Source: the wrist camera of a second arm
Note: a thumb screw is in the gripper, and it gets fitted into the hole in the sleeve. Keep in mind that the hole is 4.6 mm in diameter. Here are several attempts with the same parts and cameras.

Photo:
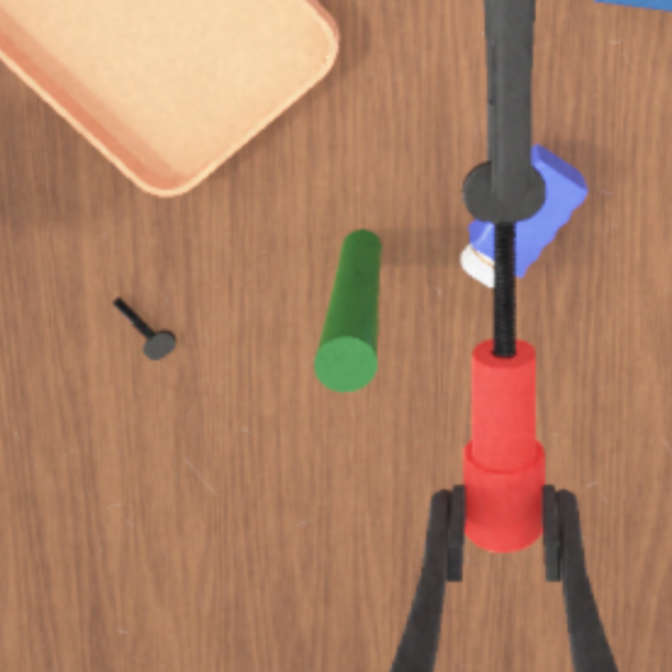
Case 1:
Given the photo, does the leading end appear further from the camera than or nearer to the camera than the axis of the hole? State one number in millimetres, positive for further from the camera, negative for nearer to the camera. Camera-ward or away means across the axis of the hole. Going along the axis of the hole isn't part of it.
0.0
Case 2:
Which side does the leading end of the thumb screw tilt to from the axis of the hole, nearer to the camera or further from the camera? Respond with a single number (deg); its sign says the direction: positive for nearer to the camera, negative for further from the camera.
0
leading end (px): (504, 351)

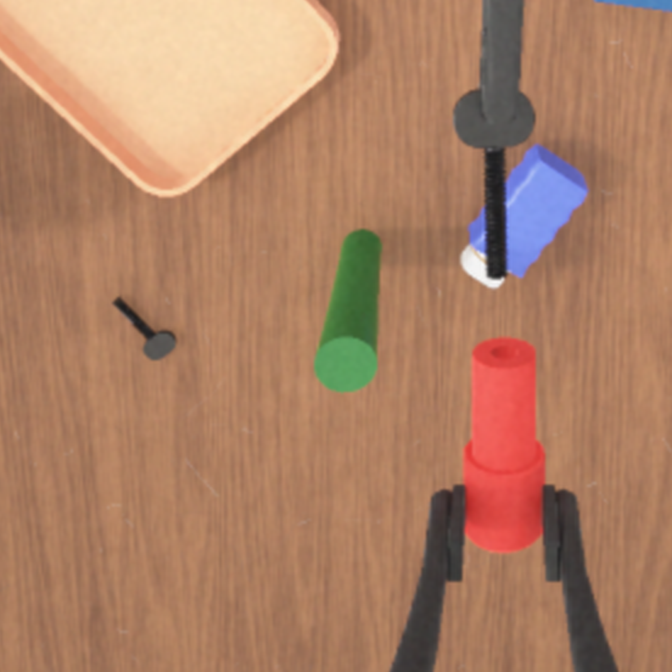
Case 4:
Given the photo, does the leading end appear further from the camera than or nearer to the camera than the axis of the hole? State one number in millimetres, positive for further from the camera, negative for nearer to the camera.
3.0
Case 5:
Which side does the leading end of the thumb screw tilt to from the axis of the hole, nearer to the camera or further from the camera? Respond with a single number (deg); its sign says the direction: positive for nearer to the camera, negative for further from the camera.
1
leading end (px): (496, 275)

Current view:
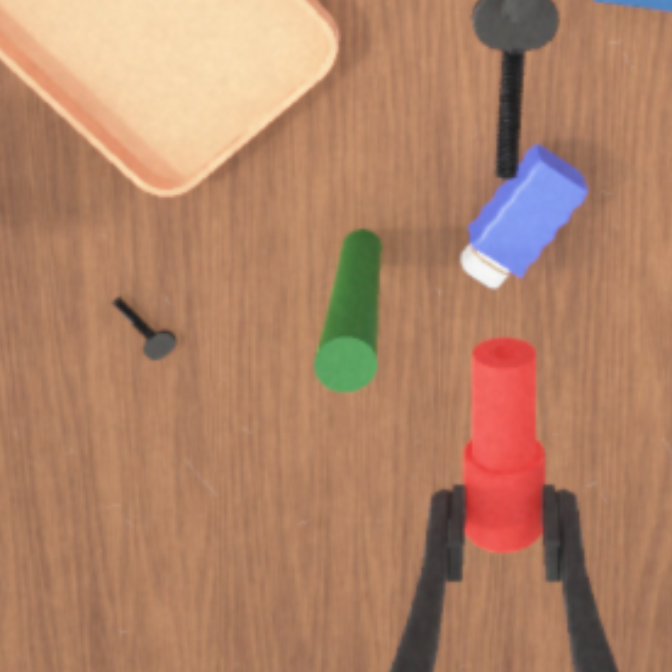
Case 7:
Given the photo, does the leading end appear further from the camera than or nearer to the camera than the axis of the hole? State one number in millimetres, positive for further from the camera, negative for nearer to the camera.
0.0
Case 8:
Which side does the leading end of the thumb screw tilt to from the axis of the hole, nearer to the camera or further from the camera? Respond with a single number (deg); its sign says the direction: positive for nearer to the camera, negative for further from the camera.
-9
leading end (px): (506, 175)

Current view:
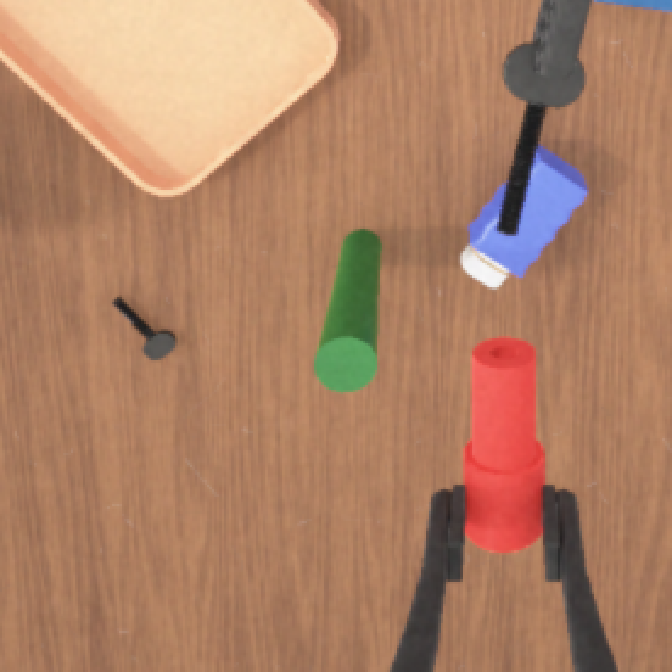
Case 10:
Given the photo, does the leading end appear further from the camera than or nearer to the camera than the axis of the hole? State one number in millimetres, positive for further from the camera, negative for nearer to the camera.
0.0
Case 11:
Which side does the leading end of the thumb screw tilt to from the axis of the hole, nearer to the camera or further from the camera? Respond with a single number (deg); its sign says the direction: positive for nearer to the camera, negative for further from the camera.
4
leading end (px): (506, 232)

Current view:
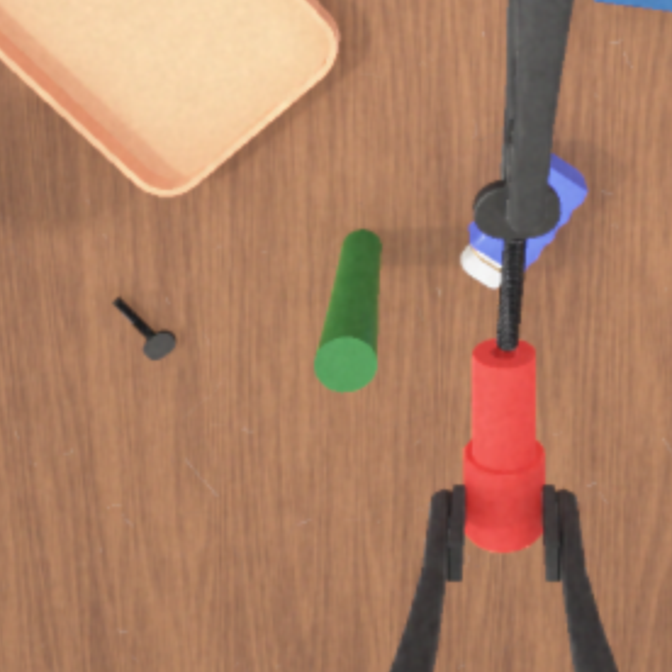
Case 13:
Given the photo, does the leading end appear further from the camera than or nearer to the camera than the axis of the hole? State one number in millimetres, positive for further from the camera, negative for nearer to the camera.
1.7
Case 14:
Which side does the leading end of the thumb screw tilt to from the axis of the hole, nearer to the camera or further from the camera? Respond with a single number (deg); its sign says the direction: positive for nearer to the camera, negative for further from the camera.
-18
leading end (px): (507, 343)

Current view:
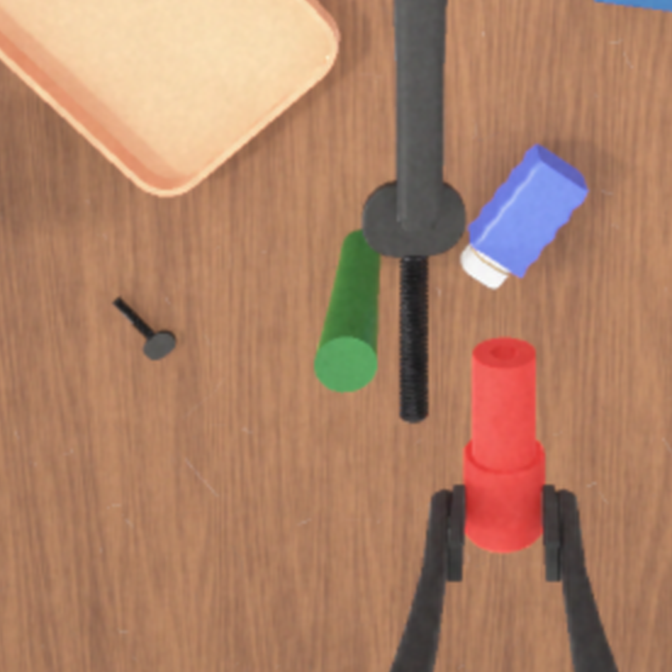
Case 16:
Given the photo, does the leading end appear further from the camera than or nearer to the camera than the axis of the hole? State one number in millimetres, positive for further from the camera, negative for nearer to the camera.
-27.7
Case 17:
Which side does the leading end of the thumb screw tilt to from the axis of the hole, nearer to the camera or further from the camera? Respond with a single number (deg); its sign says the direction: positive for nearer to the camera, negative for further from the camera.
0
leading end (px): (413, 415)

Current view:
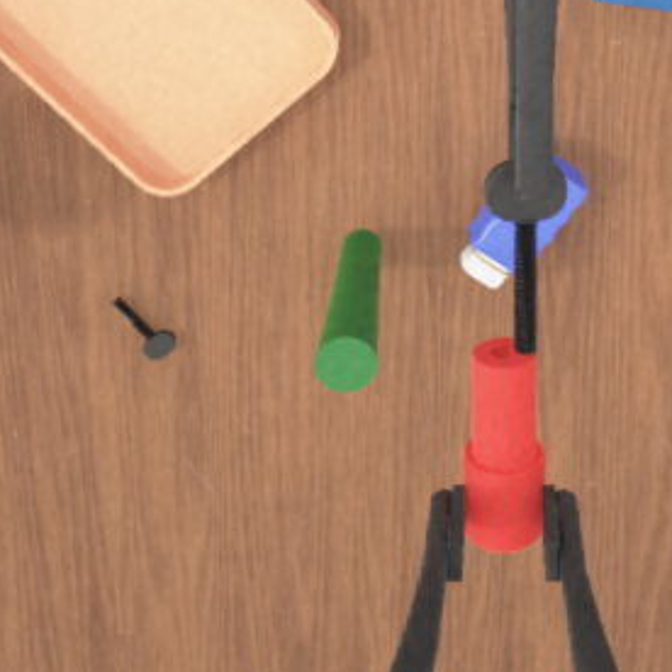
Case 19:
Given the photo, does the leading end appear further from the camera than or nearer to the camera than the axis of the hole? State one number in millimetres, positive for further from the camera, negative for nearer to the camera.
0.6
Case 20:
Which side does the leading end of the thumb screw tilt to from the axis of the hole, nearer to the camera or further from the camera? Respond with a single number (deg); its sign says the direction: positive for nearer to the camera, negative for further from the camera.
0
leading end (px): (525, 350)

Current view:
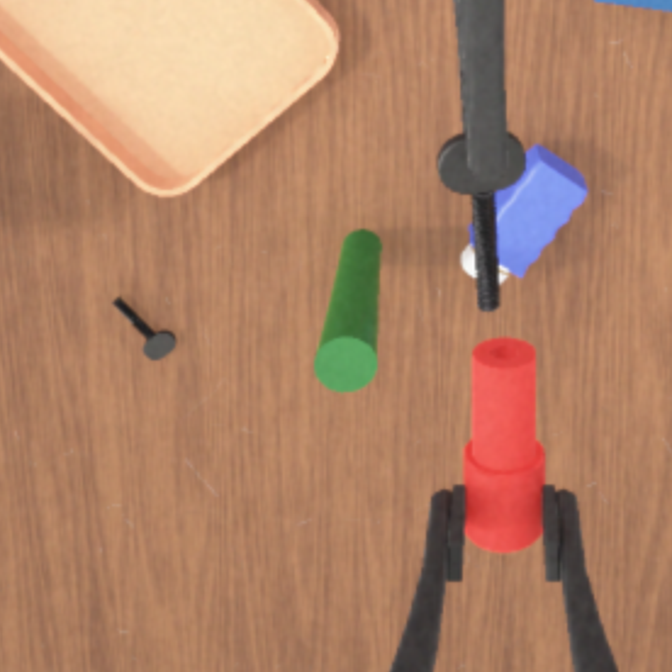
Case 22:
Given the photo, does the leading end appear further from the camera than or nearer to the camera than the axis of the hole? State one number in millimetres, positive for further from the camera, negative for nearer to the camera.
-0.3
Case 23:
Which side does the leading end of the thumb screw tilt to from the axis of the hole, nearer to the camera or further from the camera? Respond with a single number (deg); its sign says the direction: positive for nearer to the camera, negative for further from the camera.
-16
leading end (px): (488, 304)
